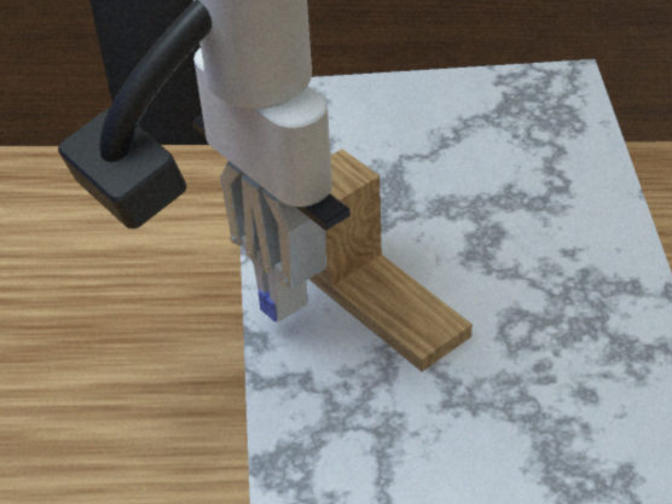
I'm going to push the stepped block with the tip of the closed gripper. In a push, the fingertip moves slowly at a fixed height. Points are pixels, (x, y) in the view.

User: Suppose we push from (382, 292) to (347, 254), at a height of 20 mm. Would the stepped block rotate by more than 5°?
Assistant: No.
